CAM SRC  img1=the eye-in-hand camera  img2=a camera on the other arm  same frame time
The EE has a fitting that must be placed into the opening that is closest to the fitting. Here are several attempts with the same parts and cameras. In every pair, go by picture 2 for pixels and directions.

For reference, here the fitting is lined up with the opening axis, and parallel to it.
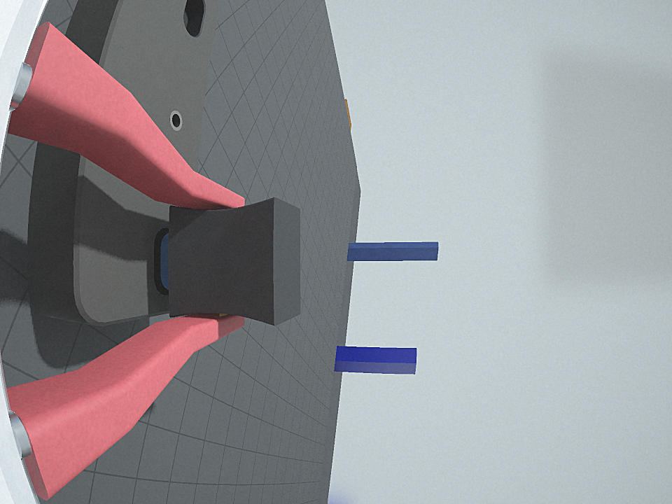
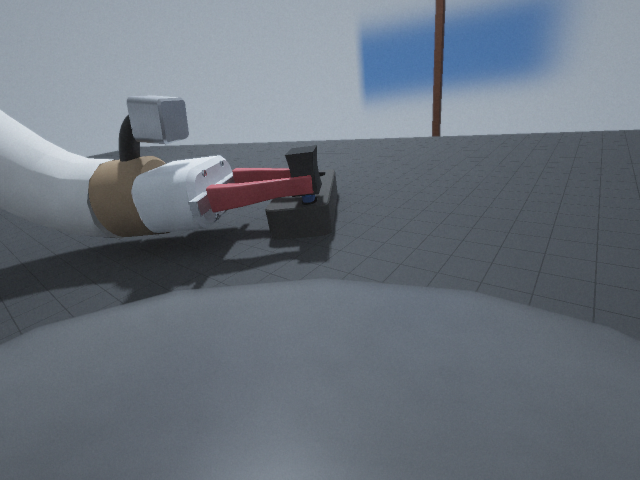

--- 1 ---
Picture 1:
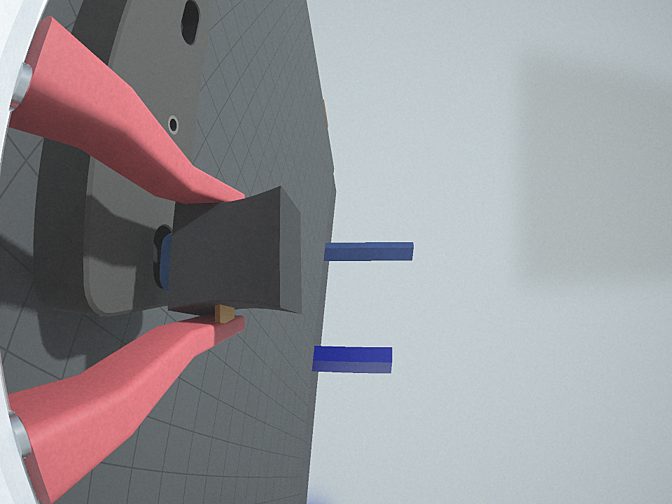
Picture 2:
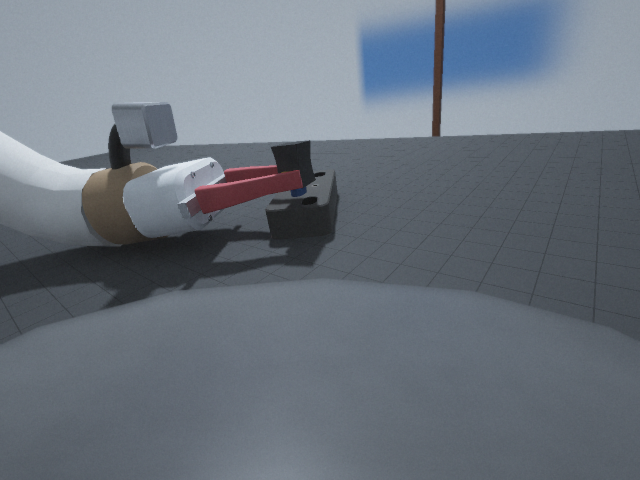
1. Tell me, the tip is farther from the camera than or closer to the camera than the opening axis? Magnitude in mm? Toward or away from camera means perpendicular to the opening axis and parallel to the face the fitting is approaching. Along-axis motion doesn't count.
Closer, 1 mm
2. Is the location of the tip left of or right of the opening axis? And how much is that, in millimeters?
Left, 7 mm
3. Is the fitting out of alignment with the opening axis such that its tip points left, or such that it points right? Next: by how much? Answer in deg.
Left, 1°
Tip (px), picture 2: (299, 194)
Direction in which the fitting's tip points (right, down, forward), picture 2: [0.12, 0.91, 0.39]
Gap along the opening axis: 6 mm

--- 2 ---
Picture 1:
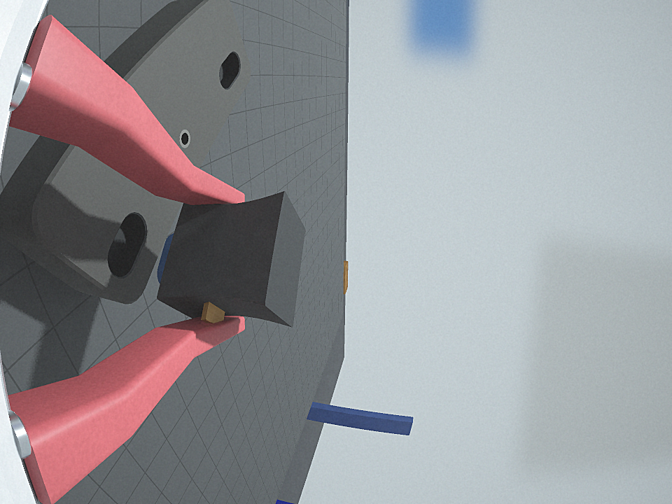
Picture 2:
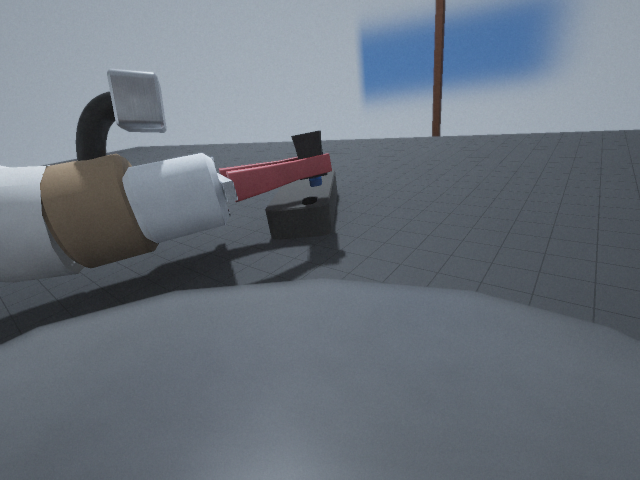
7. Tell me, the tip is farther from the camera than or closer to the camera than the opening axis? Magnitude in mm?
Closer, 1 mm
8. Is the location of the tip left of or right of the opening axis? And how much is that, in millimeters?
Right, 7 mm
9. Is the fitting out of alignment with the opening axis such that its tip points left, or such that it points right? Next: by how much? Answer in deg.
Right, 3°
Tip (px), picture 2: (316, 184)
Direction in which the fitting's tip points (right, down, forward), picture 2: [0.18, 0.92, 0.36]
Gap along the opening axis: 12 mm

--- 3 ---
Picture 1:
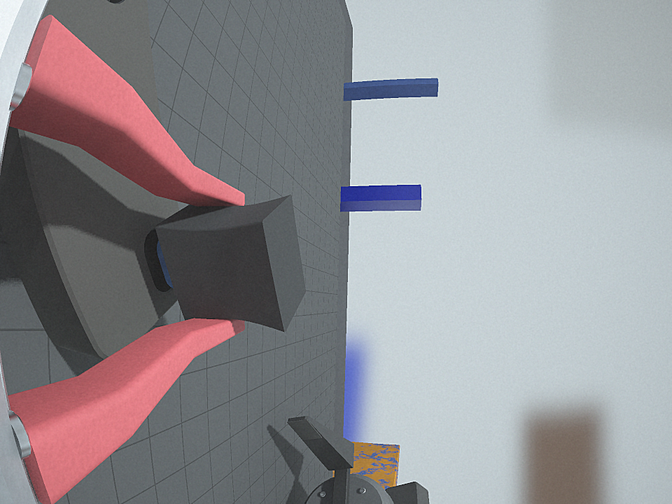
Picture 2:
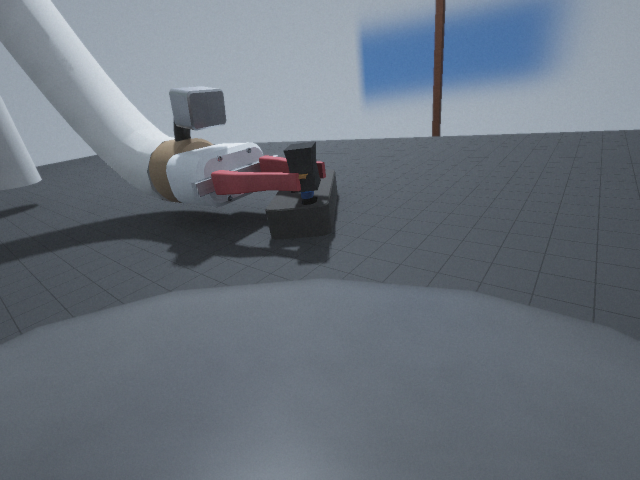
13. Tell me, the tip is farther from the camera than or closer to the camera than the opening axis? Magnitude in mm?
0 mm
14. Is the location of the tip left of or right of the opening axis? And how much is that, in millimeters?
0 mm
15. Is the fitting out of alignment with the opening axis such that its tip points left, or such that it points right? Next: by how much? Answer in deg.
0°
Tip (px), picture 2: (308, 195)
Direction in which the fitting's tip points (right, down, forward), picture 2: [0.13, 0.88, 0.45]
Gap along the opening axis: 4 mm

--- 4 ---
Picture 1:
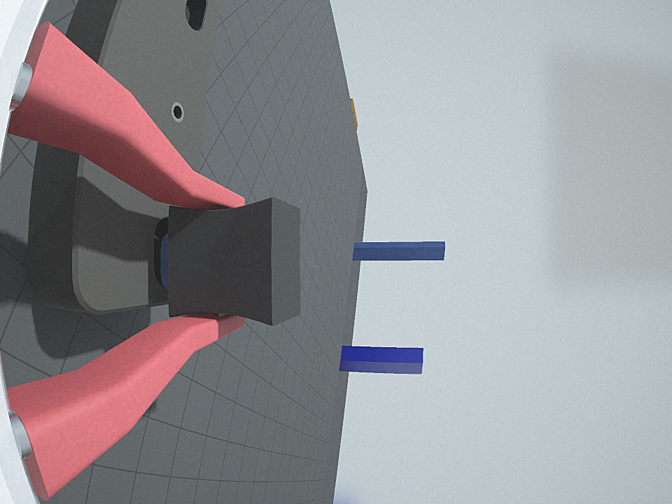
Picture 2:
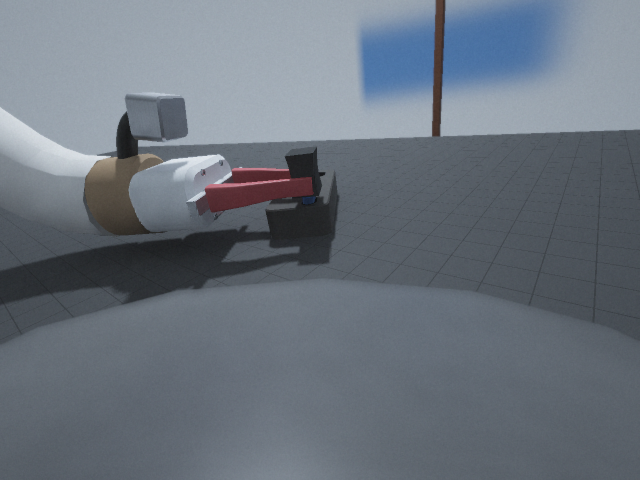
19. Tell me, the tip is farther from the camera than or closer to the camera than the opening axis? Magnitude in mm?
Closer, 3 mm
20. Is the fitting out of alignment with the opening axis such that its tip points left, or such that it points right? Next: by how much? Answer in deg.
0°
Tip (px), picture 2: (309, 200)
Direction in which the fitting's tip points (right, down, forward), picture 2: [0.13, 0.88, 0.45]
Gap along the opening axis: 1 mm
